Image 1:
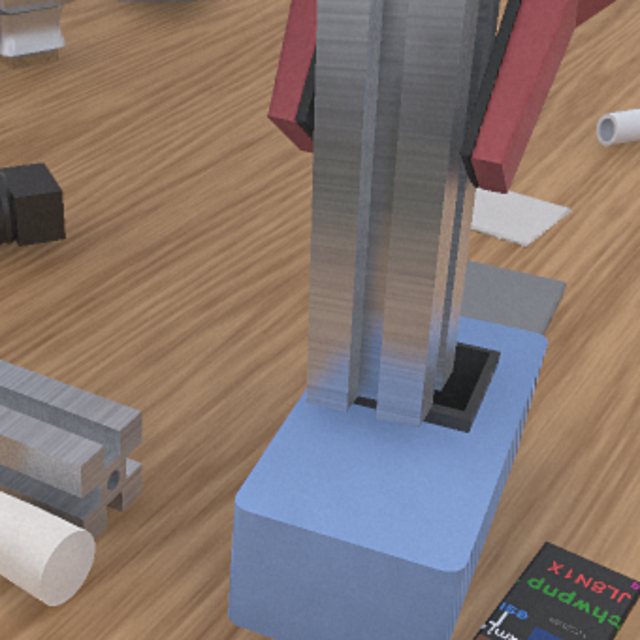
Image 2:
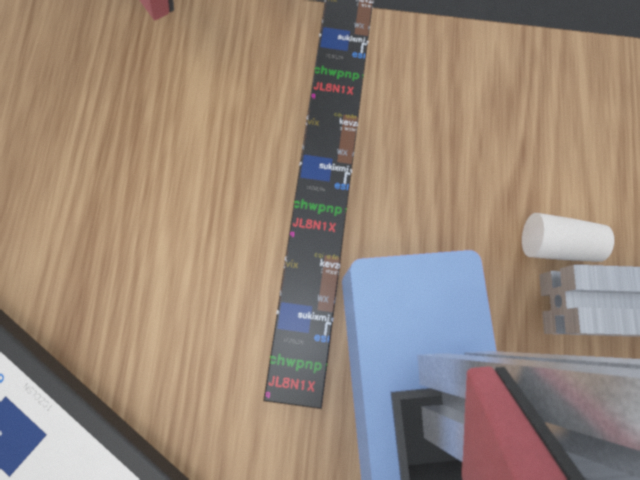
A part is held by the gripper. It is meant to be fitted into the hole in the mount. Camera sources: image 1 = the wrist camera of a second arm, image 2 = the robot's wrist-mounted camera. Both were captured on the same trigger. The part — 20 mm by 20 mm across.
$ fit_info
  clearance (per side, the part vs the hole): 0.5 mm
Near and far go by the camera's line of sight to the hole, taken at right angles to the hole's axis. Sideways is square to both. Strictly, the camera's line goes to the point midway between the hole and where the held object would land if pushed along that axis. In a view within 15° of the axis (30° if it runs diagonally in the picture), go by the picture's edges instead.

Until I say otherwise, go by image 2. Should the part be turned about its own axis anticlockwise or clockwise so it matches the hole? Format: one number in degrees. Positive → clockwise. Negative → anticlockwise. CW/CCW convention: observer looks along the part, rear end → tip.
-3
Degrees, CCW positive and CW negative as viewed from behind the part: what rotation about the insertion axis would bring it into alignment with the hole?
3°
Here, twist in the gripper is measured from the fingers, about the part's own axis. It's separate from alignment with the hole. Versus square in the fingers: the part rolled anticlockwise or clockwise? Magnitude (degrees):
Clockwise, 3°
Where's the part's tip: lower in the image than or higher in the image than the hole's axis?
Higher
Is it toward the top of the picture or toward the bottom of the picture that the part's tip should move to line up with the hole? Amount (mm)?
Down, 12 mm
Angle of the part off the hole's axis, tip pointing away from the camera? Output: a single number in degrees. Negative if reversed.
-4
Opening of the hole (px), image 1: (420, 367)
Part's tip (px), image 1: (380, 386)
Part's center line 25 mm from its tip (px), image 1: (391, 254)
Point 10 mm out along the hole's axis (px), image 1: (429, 319)
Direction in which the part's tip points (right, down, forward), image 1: [0.07, 0.79, 0.61]
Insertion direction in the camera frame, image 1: [0.01, 0.76, 0.65]
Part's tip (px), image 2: (458, 393)
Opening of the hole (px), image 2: (446, 439)
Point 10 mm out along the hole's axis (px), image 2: (459, 448)
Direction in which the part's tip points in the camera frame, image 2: [-0.12, 0.21, 0.97]
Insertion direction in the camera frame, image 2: [-0.04, 0.22, 0.98]
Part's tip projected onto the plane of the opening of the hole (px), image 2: (457, 392)
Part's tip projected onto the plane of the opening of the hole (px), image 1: (379, 391)
